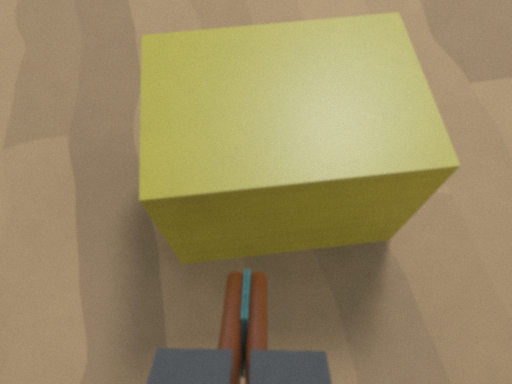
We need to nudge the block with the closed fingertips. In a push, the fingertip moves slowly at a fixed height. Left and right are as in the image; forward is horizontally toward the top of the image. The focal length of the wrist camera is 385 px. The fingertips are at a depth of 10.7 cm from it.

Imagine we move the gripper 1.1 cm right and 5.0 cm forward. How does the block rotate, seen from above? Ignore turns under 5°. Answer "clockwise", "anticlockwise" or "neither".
neither

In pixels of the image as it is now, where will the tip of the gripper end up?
[281, 145]

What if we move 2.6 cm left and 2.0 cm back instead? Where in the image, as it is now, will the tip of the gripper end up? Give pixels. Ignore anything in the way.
[146, 375]

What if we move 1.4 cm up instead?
[245, 286]

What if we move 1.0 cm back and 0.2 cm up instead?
[246, 335]

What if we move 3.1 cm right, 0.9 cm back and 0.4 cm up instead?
[365, 328]

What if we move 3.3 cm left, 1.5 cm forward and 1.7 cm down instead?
[149, 261]
